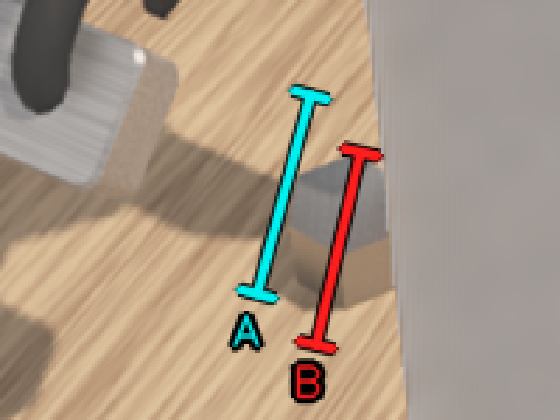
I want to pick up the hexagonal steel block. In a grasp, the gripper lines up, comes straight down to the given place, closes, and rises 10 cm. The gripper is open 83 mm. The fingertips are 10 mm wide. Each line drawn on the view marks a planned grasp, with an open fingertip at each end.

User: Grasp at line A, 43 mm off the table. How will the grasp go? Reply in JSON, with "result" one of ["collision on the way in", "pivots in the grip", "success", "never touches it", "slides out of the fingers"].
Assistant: {"result": "never touches it"}
